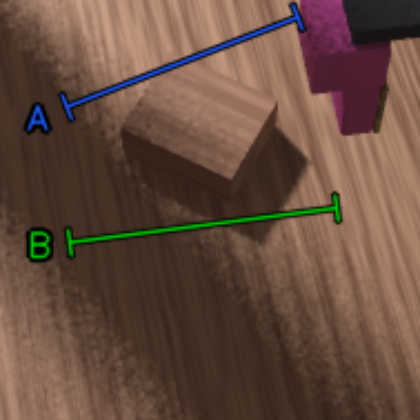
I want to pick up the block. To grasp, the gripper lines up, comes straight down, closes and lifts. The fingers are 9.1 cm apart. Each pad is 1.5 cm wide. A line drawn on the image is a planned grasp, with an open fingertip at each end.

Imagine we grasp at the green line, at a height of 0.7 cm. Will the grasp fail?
Yes
